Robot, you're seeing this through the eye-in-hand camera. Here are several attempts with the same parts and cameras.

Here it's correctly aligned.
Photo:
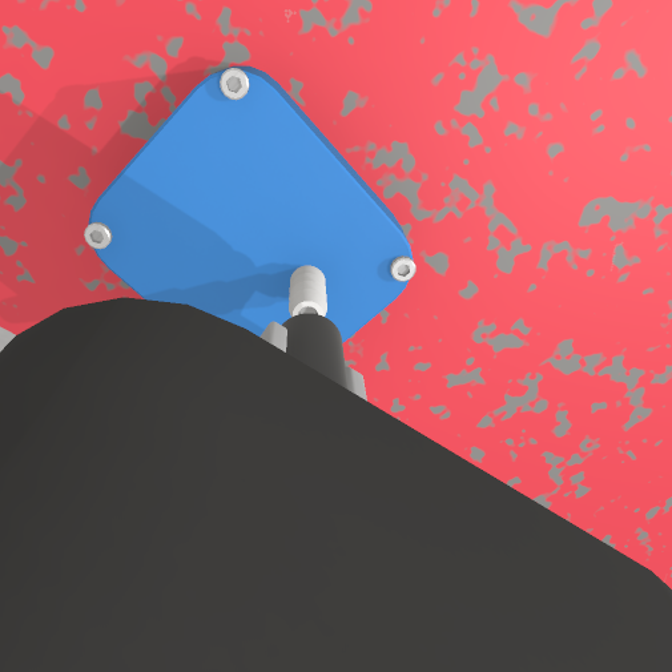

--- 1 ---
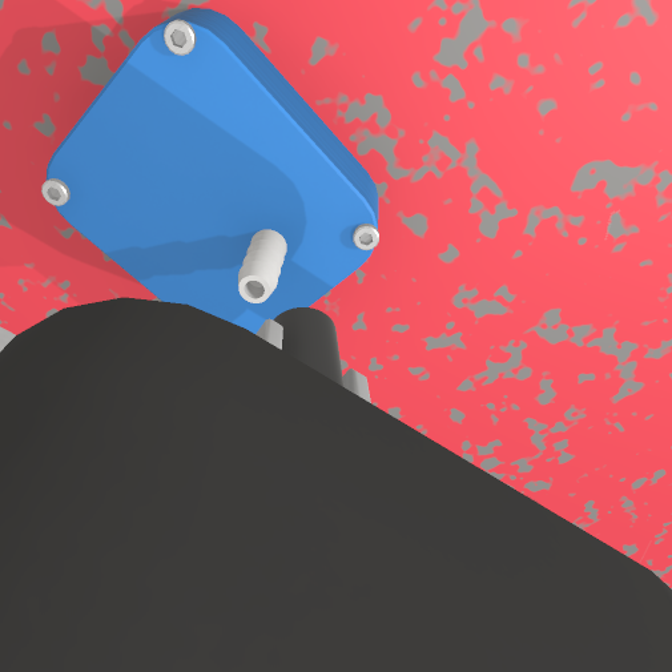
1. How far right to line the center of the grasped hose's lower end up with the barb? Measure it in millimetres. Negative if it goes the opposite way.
-11.9

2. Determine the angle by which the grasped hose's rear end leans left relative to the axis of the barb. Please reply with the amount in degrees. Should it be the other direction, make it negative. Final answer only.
-10

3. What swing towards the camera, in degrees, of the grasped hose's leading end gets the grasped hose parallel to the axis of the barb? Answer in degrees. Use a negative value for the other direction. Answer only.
-3

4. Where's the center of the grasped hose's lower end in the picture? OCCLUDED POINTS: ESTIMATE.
x=302, y=333

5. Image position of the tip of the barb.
x=254, y=289

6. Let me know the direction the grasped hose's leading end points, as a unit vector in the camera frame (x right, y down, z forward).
[-0.07, -0.70, 0.72]

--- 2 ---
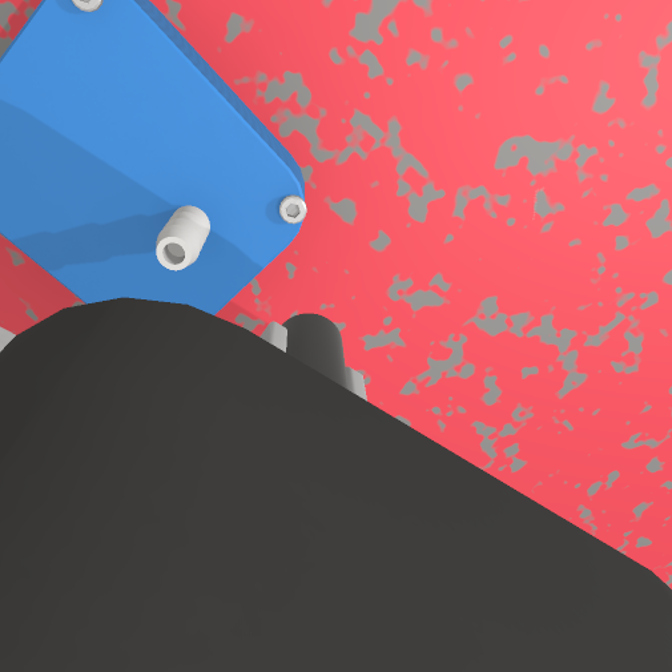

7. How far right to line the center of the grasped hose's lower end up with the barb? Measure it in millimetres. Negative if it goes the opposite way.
-30.2

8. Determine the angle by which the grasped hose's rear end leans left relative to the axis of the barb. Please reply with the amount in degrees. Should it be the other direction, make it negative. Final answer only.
0

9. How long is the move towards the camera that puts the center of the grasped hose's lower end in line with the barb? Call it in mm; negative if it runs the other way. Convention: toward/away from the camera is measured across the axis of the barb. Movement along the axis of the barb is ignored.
+8.3

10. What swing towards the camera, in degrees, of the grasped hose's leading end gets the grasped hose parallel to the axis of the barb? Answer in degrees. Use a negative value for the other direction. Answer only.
0

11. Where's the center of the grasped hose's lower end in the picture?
x=308, y=344

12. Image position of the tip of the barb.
x=173, y=253

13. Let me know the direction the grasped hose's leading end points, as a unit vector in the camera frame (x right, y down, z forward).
[-0.02, -0.50, 0.87]
